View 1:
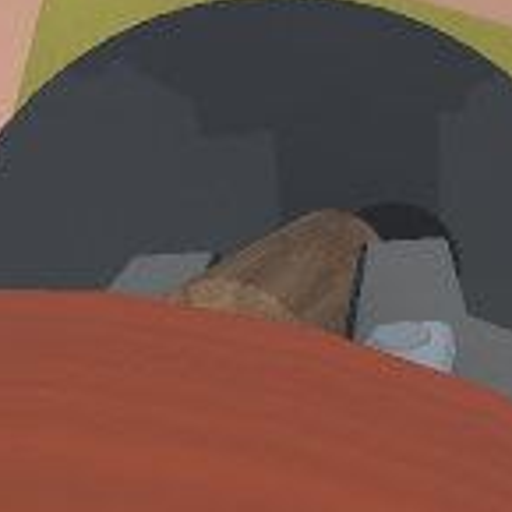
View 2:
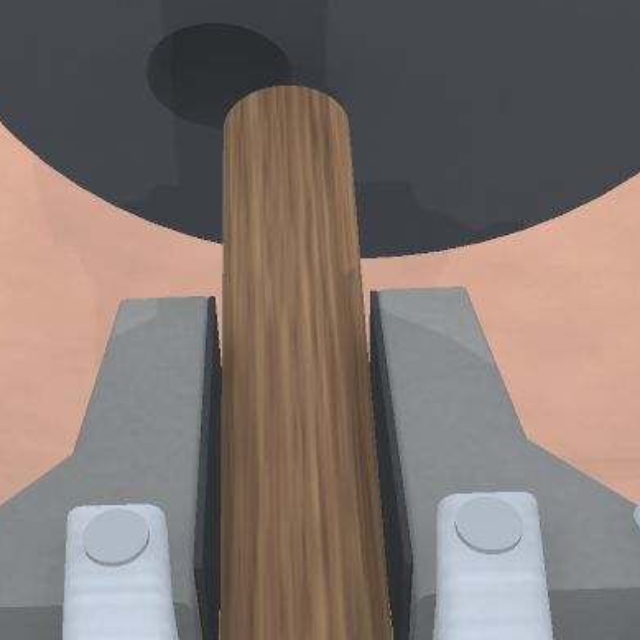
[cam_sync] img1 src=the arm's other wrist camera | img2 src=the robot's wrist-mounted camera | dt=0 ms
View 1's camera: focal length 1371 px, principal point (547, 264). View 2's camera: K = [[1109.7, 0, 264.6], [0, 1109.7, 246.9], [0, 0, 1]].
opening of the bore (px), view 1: (394, 267)
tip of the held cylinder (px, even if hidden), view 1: (332, 264)
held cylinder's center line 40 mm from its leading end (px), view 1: (286, 309)
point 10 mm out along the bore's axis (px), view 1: (394, 275)
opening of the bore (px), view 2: (220, 78)
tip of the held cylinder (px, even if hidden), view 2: (285, 117)
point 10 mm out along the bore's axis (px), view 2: (213, 144)
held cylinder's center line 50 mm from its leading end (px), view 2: (302, 540)
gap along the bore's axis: 5 mm
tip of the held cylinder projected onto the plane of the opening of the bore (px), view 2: (287, 87)
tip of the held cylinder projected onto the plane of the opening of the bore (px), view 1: (333, 261)
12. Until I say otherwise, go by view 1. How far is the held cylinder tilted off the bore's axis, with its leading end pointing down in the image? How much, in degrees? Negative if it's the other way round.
-1
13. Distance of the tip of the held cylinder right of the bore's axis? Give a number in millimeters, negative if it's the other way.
-8
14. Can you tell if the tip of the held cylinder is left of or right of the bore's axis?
left
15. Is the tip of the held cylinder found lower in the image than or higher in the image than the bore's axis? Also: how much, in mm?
higher, 1 mm
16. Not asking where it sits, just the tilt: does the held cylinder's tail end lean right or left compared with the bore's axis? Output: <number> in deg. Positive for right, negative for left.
-4
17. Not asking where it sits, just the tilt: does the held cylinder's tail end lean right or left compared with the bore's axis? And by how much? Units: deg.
left, 4°
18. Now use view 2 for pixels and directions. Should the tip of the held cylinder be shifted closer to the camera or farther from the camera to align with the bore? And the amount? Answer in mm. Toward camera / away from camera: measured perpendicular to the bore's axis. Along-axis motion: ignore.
closer, 1 mm
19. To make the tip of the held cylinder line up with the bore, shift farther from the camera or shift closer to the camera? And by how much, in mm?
closer, 1 mm
